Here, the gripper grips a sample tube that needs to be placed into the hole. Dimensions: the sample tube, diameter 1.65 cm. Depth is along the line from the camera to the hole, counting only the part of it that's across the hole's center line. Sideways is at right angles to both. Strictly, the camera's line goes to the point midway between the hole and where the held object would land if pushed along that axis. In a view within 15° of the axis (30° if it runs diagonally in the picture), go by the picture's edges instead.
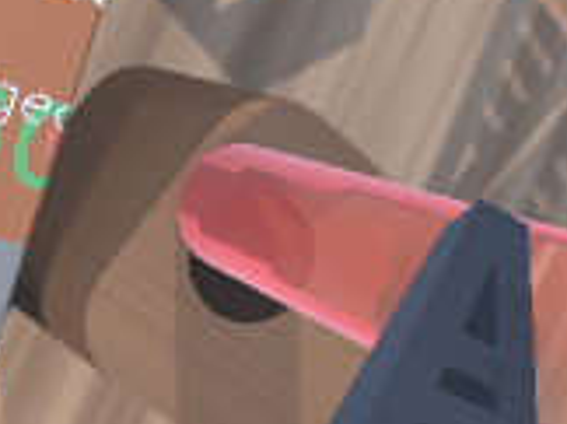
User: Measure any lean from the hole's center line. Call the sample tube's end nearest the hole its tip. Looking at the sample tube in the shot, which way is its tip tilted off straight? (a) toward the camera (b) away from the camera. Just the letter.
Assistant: b
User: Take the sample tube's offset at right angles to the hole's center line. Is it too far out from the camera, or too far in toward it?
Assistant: Too far in toward the camera, 5.2 mm.
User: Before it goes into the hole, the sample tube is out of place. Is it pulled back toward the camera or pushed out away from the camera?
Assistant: Pulled back
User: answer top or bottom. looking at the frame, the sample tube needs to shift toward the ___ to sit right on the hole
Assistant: bottom
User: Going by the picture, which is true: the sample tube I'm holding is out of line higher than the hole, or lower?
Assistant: higher
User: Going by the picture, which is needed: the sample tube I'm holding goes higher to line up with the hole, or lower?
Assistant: lower
